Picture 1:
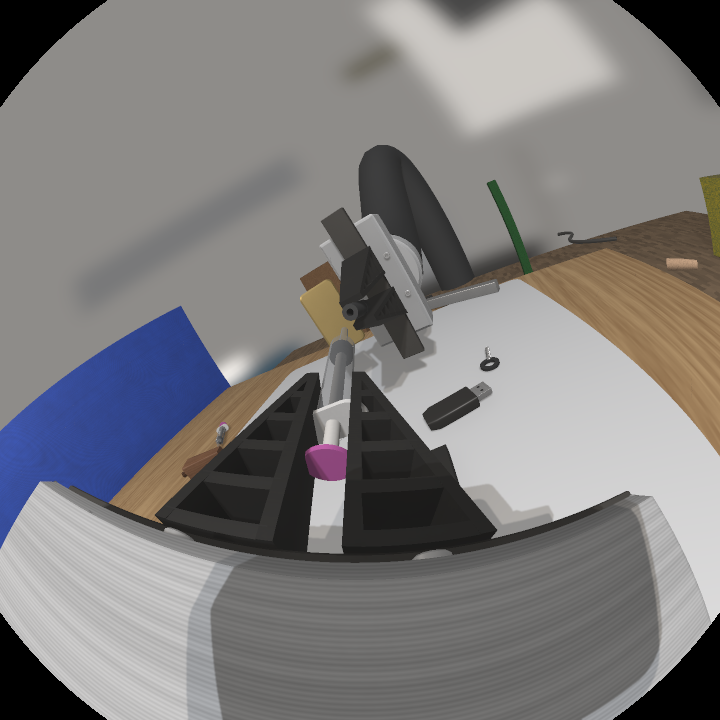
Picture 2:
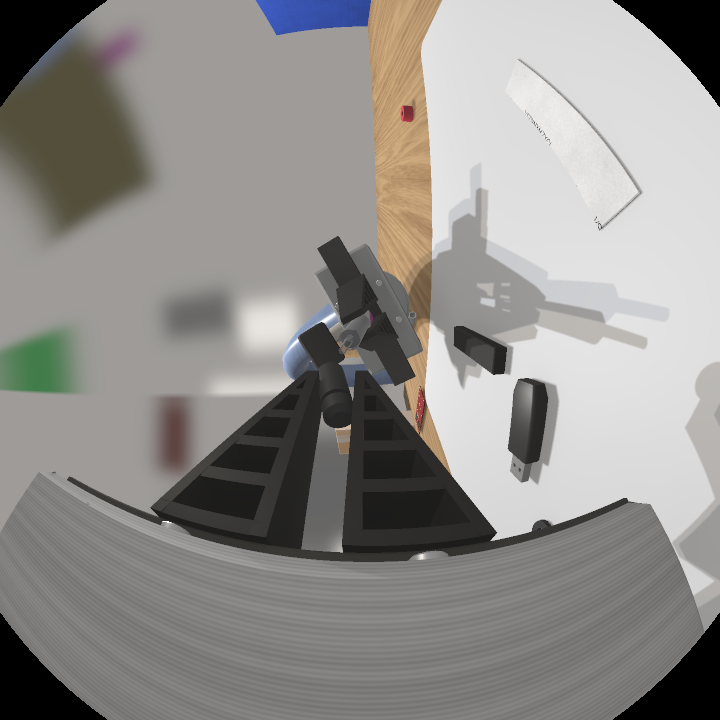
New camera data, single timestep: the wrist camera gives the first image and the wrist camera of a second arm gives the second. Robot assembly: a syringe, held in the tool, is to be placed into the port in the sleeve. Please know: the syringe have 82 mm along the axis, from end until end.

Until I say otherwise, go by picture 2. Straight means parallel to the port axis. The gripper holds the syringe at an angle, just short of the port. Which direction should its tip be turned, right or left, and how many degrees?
Right, 16.3 degrees

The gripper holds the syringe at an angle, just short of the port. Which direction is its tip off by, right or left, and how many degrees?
Left, 16.3 degrees

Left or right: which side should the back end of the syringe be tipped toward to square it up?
Left

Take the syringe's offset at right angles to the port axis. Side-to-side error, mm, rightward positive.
6.9 mm

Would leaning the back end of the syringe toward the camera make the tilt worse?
No

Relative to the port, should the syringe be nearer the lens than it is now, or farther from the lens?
Nearer

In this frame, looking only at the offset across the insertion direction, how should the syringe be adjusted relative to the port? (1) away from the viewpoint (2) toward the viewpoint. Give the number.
2

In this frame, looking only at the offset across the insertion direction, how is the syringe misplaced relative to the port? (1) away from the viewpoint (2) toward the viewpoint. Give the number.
1
